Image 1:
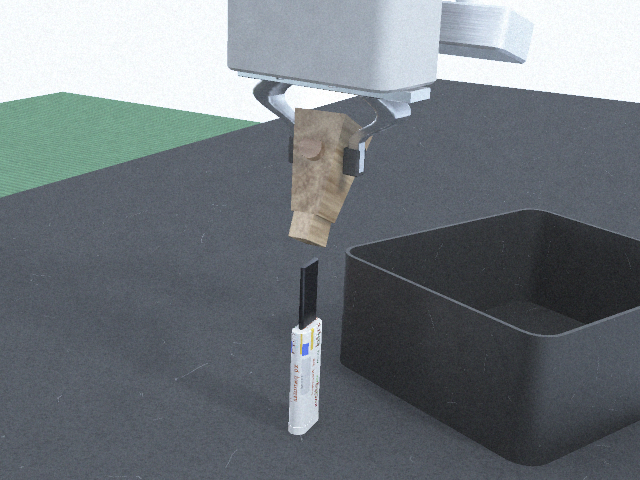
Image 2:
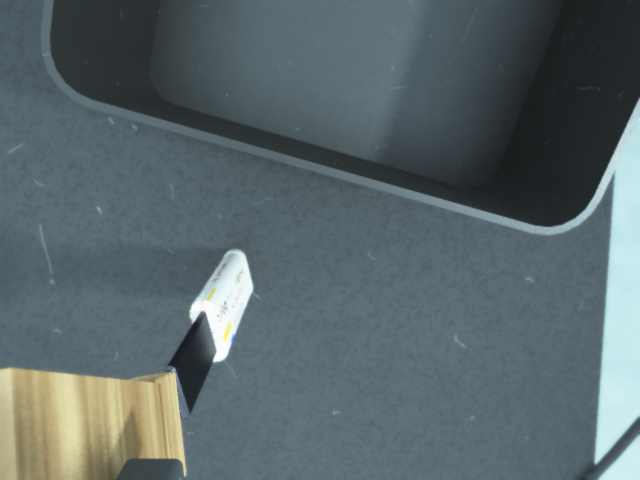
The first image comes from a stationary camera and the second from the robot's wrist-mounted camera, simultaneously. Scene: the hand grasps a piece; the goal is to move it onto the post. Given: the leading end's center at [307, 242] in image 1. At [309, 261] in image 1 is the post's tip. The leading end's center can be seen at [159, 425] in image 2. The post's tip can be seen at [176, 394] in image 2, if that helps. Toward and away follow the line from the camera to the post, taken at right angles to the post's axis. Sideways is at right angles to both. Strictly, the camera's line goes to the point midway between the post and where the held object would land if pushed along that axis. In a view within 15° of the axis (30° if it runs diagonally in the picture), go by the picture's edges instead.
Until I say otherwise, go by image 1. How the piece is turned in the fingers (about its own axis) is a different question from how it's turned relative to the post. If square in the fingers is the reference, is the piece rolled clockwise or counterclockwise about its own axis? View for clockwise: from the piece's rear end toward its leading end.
counterclockwise
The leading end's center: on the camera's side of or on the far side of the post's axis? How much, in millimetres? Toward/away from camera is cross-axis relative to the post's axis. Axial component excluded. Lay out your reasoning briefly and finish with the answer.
Image 1: leading end at [307, 242], post at [309, 261]
Image 2: leading end at [159, 425], post at [176, 394]
Let g be the gap along the axis, d the offset away from image 1's camera, and s the offset to the right in image 1
s ≈ -1.7 mm
In image 1 it looks 10.5 mm out along the axis: 0.94 g + 0.34 d = 10.5
In image 2 it looks -0.3 mm across the axis (right is positive): -0.9 d + 0.44 s = -0.3
Solving: g = 11.4 mm, d = -0.5 mm
Answer: 0.5 mm to the camera's side
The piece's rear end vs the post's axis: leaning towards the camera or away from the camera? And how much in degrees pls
23° away
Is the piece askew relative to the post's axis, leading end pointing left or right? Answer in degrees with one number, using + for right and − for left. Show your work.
Leading end at [307, 242]
50 mm back along its center line: [327, 152]
If it were straight, that would be at [310, 151]
The difference has a component of 17.5 px right
At about 1.88 px/mm, that's 17.5 / 1.88 = 9.3 mm
Its rear end leans asin(9.3 / 50) = 11° that way, so its leading end points left
Answer: -11
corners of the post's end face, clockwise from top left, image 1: [301, 265], [314, 257], [317, 257], [304, 266]
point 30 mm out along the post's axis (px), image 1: [311, 208]
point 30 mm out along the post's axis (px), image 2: [134, 478]
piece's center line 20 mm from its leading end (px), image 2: [119, 450]
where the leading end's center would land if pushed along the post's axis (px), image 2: [173, 398]
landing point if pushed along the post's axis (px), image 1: [306, 261]
